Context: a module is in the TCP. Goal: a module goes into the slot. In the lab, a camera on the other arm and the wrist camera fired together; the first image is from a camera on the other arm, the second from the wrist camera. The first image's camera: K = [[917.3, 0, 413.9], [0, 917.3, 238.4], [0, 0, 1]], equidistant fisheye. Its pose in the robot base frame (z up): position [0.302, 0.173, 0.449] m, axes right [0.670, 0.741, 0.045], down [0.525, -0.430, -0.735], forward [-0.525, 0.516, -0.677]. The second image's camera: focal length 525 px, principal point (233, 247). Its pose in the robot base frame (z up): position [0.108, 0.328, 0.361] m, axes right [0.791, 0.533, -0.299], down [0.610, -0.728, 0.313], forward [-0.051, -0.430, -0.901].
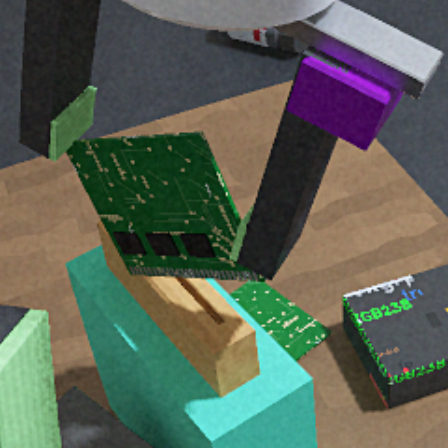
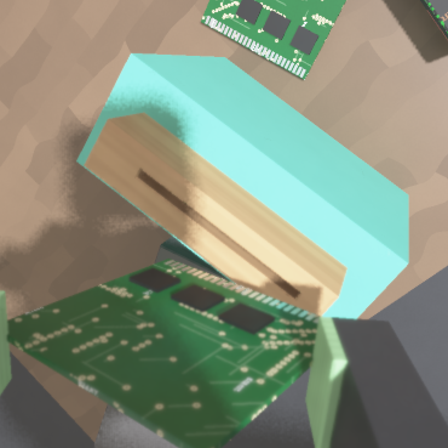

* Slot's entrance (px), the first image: (177, 274)
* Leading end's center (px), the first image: (195, 277)
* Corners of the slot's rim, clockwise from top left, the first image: (134, 233), (140, 230), (225, 320), (218, 324)
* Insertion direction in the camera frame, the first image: [-0.05, 0.73, 0.68]
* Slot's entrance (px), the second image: (217, 234)
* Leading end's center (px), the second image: (249, 291)
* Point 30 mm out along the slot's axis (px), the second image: (173, 273)
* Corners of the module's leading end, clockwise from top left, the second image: (171, 258), (346, 325), (345, 331), (171, 264)
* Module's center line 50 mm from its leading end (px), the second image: (96, 376)
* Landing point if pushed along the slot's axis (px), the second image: (262, 274)
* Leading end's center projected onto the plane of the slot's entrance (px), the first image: (199, 303)

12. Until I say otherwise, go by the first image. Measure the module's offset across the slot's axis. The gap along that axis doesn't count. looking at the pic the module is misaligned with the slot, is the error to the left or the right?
to the right

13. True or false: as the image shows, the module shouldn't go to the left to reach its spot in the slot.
False

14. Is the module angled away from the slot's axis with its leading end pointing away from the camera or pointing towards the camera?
Towards

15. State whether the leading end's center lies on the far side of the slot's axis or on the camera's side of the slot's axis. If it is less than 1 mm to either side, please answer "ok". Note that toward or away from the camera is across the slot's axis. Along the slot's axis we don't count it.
Camera's side

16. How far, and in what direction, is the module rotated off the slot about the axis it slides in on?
29 degrees counterclockwise

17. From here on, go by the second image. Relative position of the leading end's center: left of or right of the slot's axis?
Right

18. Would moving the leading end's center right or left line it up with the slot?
Left
